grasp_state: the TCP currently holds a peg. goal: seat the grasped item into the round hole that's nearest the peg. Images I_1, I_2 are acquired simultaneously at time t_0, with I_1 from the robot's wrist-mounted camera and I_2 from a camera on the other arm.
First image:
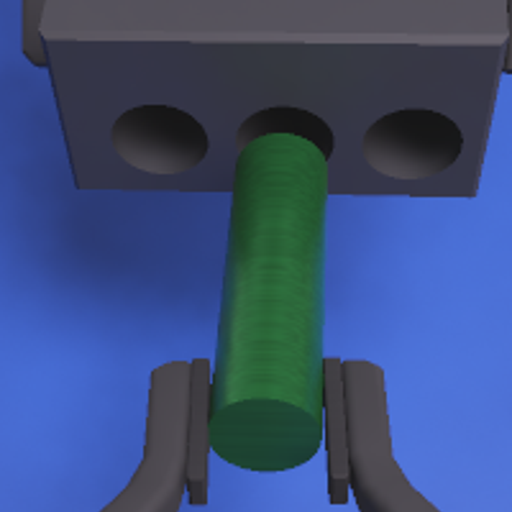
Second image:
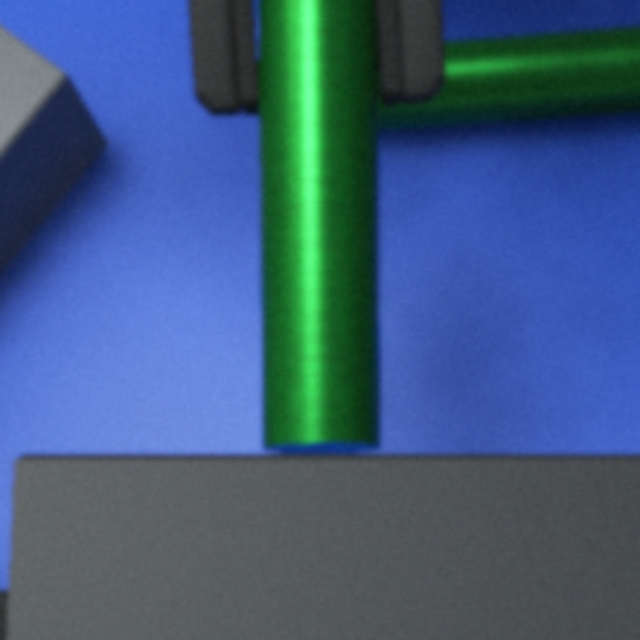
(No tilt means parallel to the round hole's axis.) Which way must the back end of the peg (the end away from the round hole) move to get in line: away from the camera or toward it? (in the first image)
Away from the camera
